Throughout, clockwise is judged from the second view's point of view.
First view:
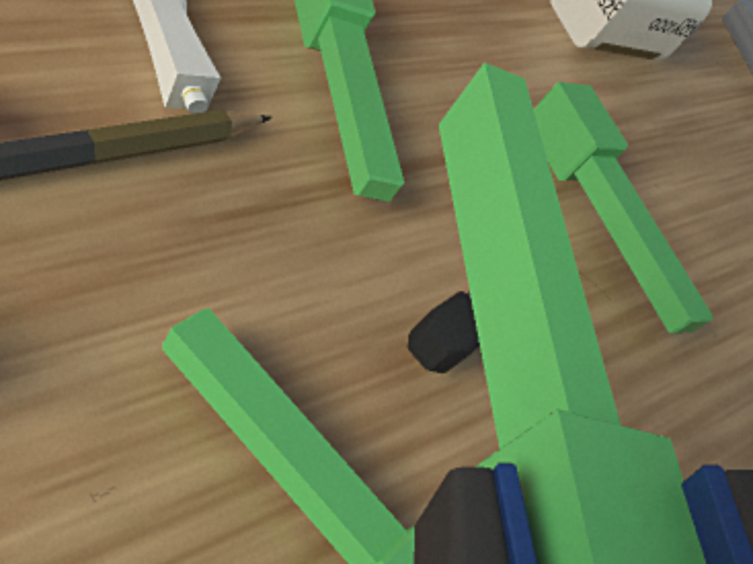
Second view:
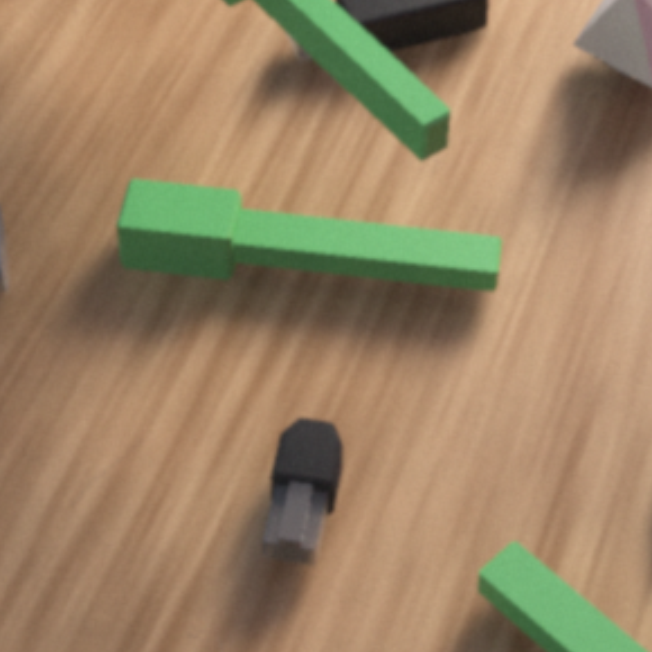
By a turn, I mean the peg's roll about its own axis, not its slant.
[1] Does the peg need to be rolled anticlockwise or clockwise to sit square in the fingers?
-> Clockwise
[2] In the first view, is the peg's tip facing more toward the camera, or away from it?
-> Away
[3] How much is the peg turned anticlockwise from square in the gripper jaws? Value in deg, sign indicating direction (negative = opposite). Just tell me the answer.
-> 20
